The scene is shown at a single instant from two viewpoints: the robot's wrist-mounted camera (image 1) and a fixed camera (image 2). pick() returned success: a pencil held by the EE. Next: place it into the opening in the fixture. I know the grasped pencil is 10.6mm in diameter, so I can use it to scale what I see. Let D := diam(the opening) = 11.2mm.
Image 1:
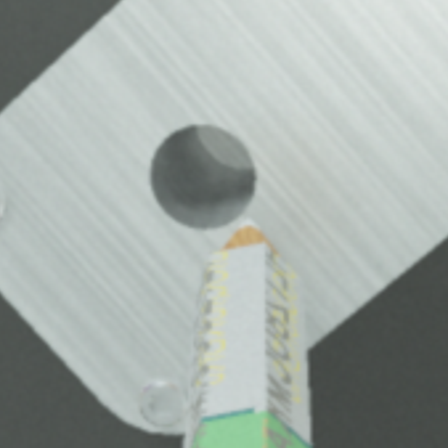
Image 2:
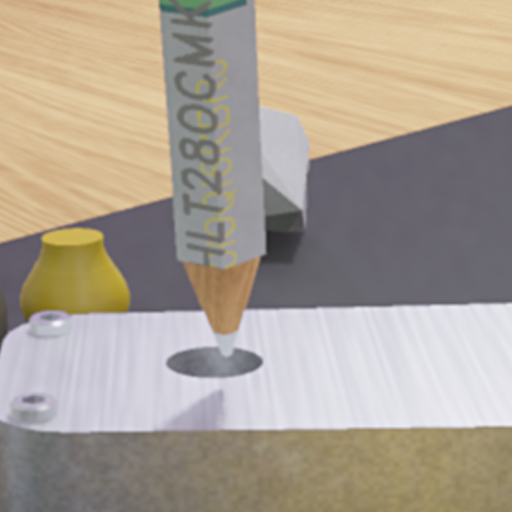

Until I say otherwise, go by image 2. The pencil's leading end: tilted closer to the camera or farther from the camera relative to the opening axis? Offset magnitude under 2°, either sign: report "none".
Farther

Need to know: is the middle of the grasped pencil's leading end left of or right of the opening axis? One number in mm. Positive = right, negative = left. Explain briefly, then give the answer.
Leading end at (226, 353), opening at (214, 362)
Gap along the axis ≈ 3.3 mm
Pushed straight in, it lands at (227, 381)
Its miss has a component of 12.6 px right
Scale that way ≈ 8.92 px/mm
Offset = 12.6 / 8.92 = 1.4 mm
Answer: 1.4

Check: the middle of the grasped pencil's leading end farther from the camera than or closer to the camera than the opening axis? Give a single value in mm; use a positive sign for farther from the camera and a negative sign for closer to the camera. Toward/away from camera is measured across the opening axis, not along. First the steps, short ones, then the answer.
Image 2: leading end at (226, 353), opening at (214, 362)
Image 1: leading end at (248, 223), opening at (202, 177)
Let g be the gap along the axis, d the offset away from image 2's camera, and s the offset to the right in image 2
s ≈ 1.4 mm
In image 2 it looks 0.9 mm out along the axis: 0.94 g + 0.34 d = 0.9
In image 1 it looks 6.5 mm across the axis (right is positive): -0.97 d + 0.24 s = 6.5
Solving: g = 3.3 mm, d = -6.4 mm
Answer: -6.4

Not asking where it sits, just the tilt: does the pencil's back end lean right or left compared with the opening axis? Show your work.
Leading end at (226, 353)
30 mm back along its center line: (212, 108)
If it were straight, that would be at (224, 85)
The difference has a component of 11.8 px left
At about 9.8 px/mm, that's 11.8 / 9.8 = 1.2 mm
Its back end leans asin(1.2 / 30) = 2° that way, so its leading end points right
Answer: Left
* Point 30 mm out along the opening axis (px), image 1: (147, 253)
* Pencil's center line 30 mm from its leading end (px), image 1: (247, 378)
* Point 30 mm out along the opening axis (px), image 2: (211, 104)
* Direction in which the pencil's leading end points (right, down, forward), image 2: [0.14, 0.82, 0.55]
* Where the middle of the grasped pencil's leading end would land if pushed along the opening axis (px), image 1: (252, 216)
